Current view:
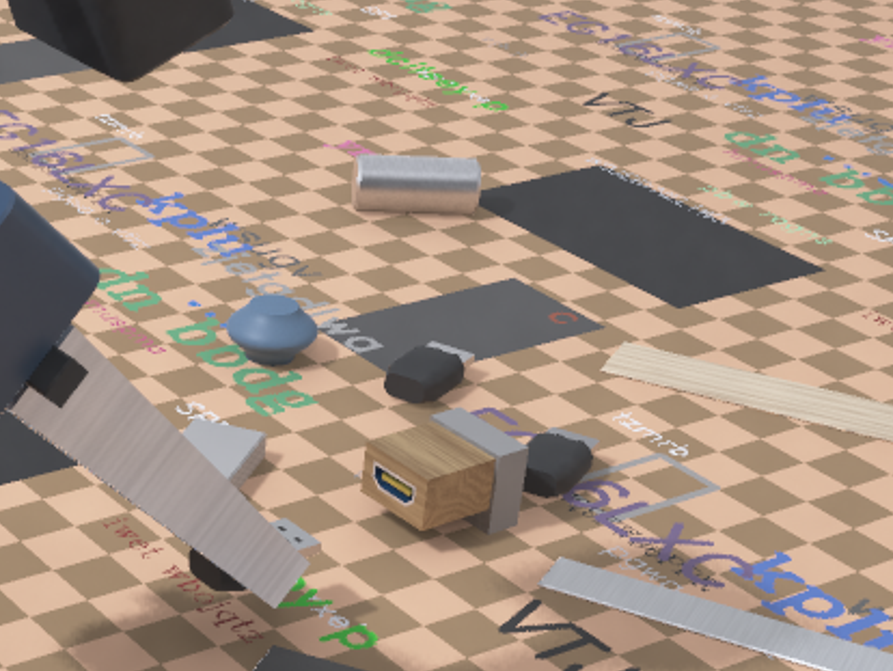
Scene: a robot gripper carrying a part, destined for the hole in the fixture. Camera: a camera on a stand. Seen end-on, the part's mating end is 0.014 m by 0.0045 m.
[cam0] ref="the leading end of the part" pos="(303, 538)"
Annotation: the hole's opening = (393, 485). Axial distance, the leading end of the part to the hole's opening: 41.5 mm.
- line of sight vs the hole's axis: 53 deg
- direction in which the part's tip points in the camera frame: [0.84, -0.27, 0.47]
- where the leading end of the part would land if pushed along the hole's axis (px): (435, 496)
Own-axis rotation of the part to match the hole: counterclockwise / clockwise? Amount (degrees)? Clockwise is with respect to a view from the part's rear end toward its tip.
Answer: 0 deg
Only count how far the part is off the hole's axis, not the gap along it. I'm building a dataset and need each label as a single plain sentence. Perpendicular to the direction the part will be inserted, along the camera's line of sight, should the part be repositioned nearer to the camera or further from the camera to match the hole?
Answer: It should be repositioned further from the camera.
